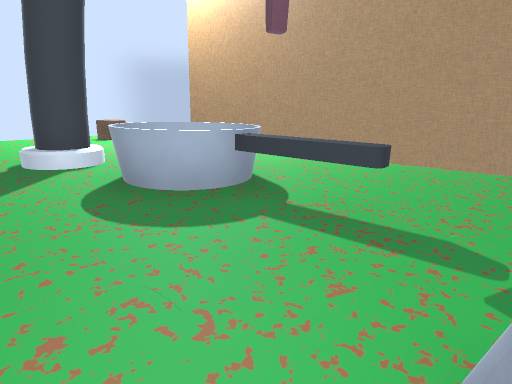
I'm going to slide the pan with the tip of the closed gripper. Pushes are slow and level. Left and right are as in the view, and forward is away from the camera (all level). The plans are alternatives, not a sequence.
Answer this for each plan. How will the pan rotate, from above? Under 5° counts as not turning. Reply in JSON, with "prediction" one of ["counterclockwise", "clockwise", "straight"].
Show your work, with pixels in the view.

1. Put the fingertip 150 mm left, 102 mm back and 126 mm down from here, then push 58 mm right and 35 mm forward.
Center of mass: (194, 158)
Path: (89, 173) to (174, 166)
Looking along the push, its line passes 40 mm right of the center of mass.
Pushing on the right turns it counterclockwise.
Answer: {"prediction": "counterclockwise"}

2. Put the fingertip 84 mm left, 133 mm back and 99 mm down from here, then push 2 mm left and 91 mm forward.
Center of mass: (194, 158)
Path: (158, 145) to (185, 134)
Looking along the push, its line passes 3 mm left of the center of mass.
That leaves almost no lever to turn it.
Answer: {"prediction": "straight"}

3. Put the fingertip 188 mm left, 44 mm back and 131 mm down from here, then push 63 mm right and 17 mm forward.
Center of mass: (194, 158)
Path: (80, 166) to (151, 164)
Looking along the push, its line passes 1 mm right of the center of mass.
That leaves almost no lever to turn it.
Answer: {"prediction": "straight"}

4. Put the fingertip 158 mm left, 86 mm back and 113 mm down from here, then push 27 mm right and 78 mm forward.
Center of mass: (194, 158)
Path: (87, 154) to (150, 144)
Looking along the push, its line passes 48 mm left of the center of mass.
Pushing on the left turns it clockwise.
Answer: {"prediction": "clockwise"}

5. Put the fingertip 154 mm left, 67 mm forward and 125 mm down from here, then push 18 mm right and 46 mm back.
Center of mass: (194, 158)
Path: (152, 147) to (154, 152)
Looking along the push, its line passes 36 mm right of the center of mass.
Pushing on the right turns it counterclockwise.
Answer: {"prediction": "counterclockwise"}

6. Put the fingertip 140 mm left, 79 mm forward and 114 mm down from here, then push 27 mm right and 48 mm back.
Center of mass: (194, 158)
Path: (164, 137) to (176, 141)
Looking along the push, its line passes 3 mm right of the center of mass.
That leaves almost no lever to turn it.
Answer: {"prediction": "straight"}
